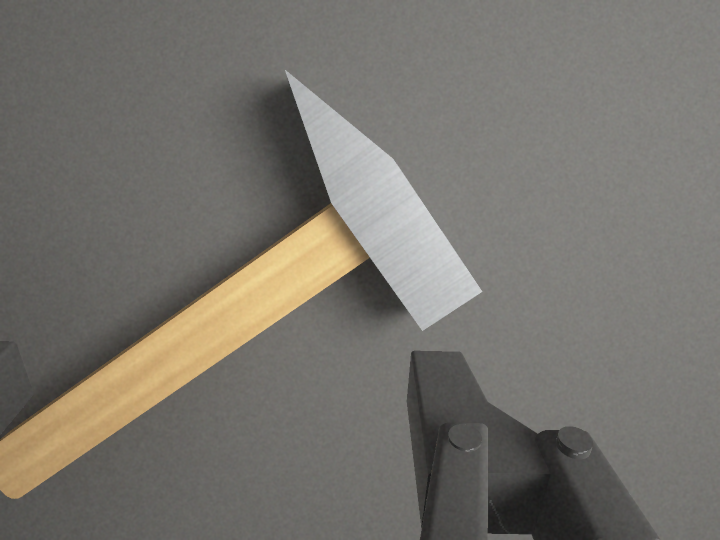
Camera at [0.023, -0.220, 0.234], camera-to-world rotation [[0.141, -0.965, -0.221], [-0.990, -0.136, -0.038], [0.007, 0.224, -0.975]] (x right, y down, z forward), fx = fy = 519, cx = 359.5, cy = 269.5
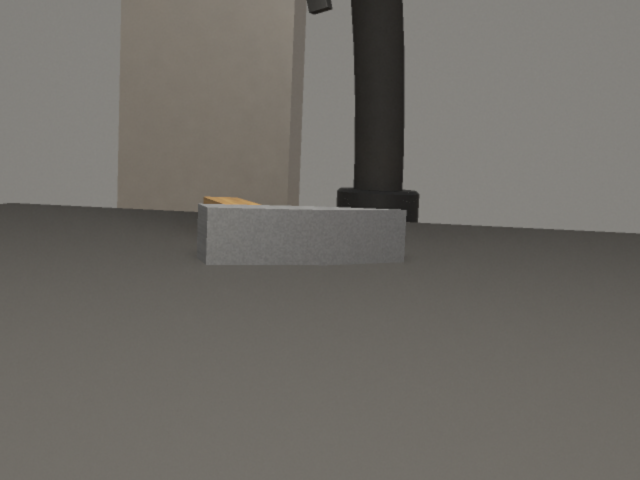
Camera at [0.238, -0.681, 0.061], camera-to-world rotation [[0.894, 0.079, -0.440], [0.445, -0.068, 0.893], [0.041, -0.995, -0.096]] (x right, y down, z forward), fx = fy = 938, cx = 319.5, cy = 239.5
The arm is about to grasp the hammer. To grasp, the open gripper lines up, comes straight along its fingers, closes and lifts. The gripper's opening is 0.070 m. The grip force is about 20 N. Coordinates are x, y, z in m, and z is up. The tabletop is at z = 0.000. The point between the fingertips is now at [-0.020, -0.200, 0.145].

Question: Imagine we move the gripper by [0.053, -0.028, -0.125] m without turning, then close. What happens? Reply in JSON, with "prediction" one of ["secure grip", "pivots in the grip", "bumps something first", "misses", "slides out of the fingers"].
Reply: {"prediction": "pivots in the grip"}

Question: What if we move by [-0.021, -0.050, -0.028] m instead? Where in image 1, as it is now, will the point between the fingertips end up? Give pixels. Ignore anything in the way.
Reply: [442, 428]

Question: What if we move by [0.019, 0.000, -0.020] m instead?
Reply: [249, 254]
